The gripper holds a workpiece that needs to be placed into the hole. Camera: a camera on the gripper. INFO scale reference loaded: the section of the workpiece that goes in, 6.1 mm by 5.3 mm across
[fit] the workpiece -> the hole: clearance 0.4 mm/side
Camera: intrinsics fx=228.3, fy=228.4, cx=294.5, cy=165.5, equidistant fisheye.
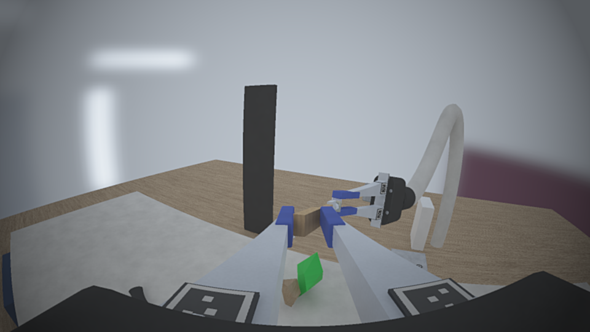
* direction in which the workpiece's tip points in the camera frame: [0.39, 0.05, 0.92]
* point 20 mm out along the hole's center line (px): (335, 209)
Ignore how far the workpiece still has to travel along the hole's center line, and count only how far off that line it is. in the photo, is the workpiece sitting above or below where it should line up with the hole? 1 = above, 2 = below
1
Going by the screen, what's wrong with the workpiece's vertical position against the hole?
It's high
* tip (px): (335, 206)
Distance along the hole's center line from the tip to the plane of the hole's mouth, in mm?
Can't tell exactly when looking along the axis: roughly 22 to 47 mm. A look from the side would help.
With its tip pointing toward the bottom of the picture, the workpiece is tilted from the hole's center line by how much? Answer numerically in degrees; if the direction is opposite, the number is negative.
2
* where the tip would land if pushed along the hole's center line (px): (336, 201)
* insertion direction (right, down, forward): [0.19, 0.02, 0.98]
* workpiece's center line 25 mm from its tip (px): (329, 209)
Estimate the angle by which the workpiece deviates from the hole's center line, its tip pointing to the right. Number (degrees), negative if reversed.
12
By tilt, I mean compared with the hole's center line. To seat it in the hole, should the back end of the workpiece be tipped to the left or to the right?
right
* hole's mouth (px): (335, 205)
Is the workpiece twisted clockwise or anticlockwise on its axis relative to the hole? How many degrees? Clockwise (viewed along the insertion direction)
Unclear from this view: somewhere between 3° clockwise and 38° anticlockwise. A closer look or another angle would help.
